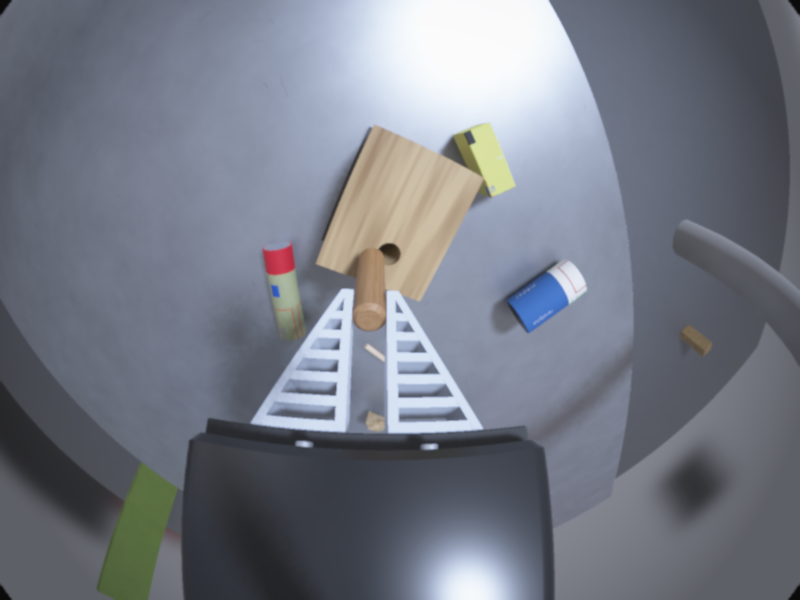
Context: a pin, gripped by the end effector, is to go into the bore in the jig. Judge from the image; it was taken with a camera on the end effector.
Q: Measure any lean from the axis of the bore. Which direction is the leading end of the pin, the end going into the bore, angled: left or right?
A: right
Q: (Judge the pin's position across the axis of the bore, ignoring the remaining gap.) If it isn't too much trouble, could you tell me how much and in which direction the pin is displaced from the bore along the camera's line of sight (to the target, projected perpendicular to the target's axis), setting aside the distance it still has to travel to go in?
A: 2.4 mm toward the camera
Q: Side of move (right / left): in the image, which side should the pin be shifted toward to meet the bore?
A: Right
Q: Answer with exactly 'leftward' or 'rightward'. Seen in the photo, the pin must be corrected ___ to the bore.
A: rightward
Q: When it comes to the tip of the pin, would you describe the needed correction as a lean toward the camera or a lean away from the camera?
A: Away
